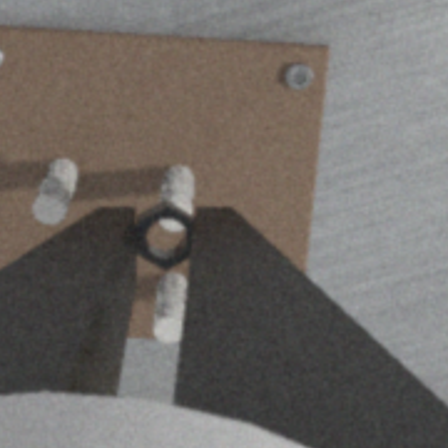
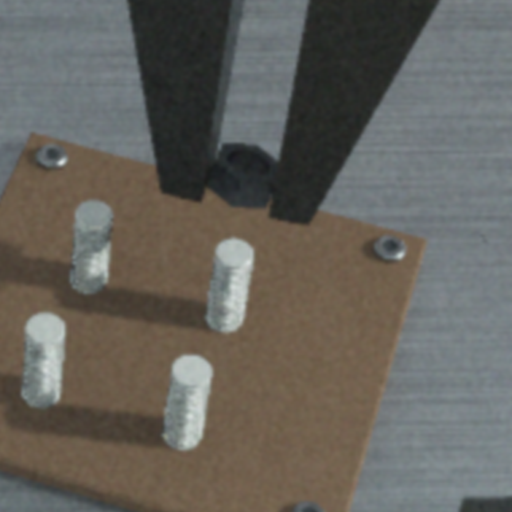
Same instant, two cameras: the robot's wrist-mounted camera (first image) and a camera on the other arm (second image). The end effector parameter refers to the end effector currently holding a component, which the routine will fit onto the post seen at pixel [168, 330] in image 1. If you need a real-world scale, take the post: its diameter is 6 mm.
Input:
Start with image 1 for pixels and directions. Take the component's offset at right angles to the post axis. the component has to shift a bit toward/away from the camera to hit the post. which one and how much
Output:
away, 27 mm
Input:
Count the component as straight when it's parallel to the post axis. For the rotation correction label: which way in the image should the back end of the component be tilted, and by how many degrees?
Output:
Left, 6.0°
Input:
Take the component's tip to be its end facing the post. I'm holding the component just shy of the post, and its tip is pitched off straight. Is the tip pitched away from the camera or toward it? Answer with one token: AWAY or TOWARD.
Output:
AWAY
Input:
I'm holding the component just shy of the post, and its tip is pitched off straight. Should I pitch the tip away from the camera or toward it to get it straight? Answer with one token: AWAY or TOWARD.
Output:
TOWARD
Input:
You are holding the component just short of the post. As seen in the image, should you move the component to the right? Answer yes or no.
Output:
Yes
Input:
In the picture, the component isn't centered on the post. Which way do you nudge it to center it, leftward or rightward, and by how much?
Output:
Rightward, 2 mm
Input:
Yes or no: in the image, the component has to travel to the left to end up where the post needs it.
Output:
No
